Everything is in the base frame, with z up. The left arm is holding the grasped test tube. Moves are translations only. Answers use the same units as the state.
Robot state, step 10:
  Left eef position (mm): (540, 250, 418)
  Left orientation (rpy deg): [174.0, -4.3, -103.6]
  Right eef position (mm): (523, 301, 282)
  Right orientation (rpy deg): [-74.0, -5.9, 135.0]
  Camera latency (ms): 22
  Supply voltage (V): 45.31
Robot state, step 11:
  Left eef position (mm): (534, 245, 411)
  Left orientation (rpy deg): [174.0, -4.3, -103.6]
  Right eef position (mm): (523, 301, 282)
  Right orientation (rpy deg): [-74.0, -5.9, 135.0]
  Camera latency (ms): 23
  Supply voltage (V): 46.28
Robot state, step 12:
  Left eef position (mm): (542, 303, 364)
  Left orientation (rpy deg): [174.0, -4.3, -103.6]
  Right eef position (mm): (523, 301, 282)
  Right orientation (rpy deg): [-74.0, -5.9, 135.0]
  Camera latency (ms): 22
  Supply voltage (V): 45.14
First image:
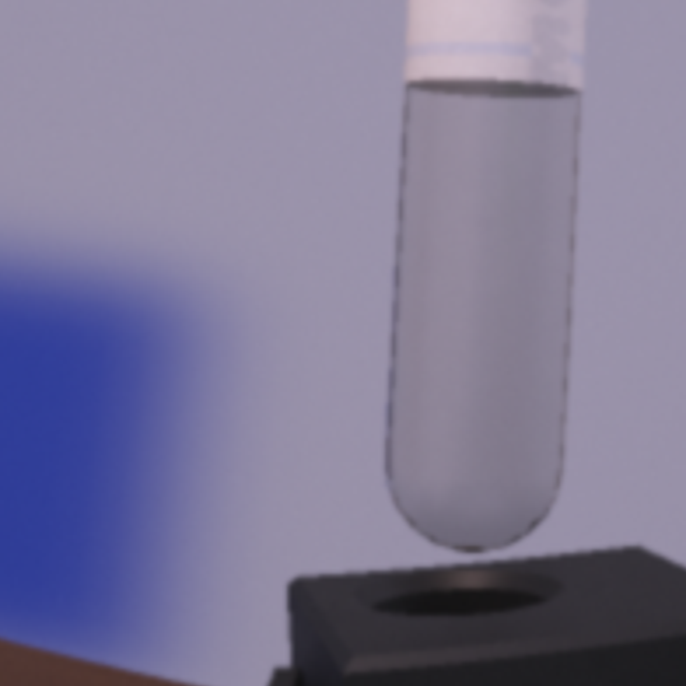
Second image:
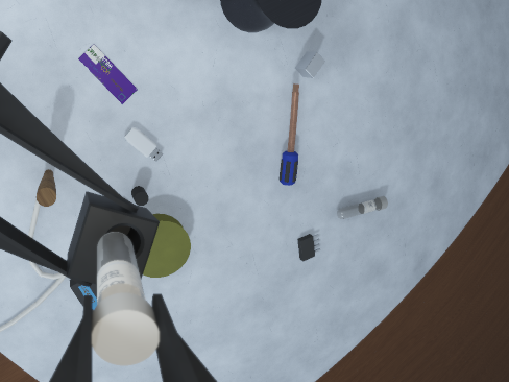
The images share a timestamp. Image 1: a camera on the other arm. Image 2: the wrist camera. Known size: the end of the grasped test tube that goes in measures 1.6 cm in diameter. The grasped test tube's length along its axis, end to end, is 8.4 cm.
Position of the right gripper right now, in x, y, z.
(523, 301, 282)
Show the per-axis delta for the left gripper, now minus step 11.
(8, 58, -47)
